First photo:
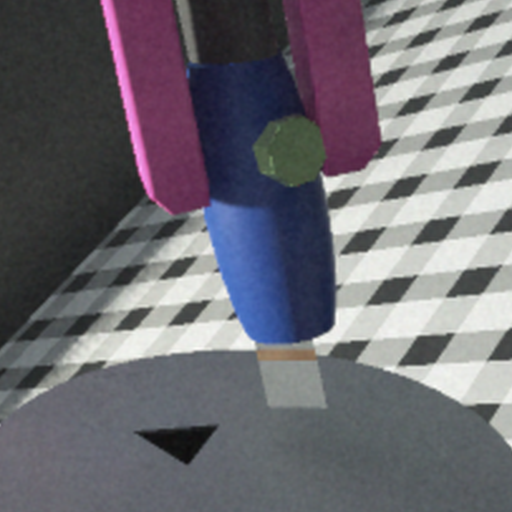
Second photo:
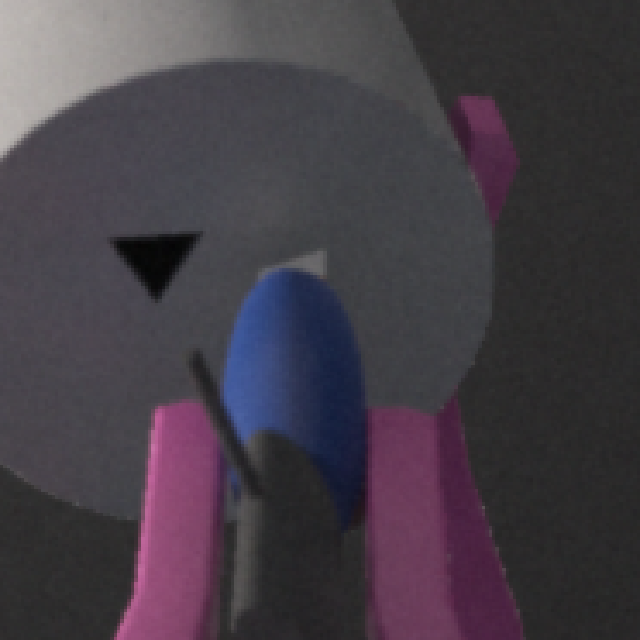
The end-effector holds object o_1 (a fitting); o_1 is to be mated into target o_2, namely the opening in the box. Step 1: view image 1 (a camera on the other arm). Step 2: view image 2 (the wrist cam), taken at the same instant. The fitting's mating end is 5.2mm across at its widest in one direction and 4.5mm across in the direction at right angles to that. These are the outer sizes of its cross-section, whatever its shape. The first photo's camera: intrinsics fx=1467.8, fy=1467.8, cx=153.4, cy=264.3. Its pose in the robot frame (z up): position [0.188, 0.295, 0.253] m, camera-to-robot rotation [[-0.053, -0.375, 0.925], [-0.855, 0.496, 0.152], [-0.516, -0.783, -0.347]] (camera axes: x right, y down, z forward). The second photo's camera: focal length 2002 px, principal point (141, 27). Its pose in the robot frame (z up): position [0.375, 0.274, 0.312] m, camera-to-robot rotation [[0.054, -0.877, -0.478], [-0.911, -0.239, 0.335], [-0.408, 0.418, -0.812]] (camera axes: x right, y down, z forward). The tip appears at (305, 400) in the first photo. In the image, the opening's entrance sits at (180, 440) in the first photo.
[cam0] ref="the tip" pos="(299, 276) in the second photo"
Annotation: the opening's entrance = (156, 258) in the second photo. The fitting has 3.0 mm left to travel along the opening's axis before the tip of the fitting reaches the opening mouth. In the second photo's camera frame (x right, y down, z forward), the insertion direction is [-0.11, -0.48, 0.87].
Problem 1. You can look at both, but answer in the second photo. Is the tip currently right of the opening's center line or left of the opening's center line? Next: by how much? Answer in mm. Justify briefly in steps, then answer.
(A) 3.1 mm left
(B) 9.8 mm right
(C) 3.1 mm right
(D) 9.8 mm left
Tip at (299, 276), opening at (156, 258)
Gap along the axis ≈ 3.0 mm
Pushed straight in, it lands at (292, 252)
Its miss has a component of 133.5 px right
Scale that way ≈ 13.69 px/mm
Offset = 133.5 / 13.69 = 9.8 mm
Answer: B

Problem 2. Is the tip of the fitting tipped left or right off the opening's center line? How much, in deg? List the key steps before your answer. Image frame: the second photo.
Tip at (299, 276)
30 mm back along its center line: (292, 522)
If it were straight, that would be at (388, 576)
The difference has a component of 81.5 px left
At about 17.09 px/mm, that's 81.5 / 17.09 = 4.8 mm
Its rear end leans asin(4.8 / 30) = 9° that way, so its tip points right
Answer: 9° right

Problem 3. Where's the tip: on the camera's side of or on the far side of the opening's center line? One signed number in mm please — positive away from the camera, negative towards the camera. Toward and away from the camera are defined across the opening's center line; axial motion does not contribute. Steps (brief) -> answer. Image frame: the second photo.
The second photo: tip at (299, 276), opening at (156, 258)
The first photo: tip at (305, 400), opening at (180, 440)
Let g be the gap along the axis, d the offset away from the second photo's camera, and s the offset to the right in the second photo
s ≈ 9.8 mm
In the second photo it looks 3.3 mm out along the axis: 0.59 g + 0.81 d - 0.05 s = 3.3
In the first photo it looks 3.1 mm out along the axis: 0.88 g - 0.46 d + 0.16 s = 3.1
Solving: g = 3.0 mm, d = 2.5 mm
Answer: 2.5

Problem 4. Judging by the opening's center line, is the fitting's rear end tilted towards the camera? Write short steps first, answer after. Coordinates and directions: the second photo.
Tip at (299, 276)
30 mm back along its center line: (292, 522)
If it were straight, that would be at (388, 576)
The difference has a component of 64.8 px towards the camera
At about 12.54 px/mm, that's 64.8 / 12.54 = 5.2 mm
Its rear end leans asin(5.2 / 30) = 10° that way, so its tip points away from the camera
Answer: Yes

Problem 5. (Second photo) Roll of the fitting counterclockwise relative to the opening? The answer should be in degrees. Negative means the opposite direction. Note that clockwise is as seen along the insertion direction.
22

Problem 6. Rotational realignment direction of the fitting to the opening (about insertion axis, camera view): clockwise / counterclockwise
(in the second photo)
clockwise
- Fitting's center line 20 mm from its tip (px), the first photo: (254, 158)
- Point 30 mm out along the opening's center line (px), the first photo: (176, 72)
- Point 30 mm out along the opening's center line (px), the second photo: (212, 550)
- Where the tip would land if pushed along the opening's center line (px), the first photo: (304, 433)

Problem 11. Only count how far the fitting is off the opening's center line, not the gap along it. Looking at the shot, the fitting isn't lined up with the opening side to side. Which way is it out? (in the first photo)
Right

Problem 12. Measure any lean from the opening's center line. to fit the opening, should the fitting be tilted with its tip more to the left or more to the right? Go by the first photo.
left

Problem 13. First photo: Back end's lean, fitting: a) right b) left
b
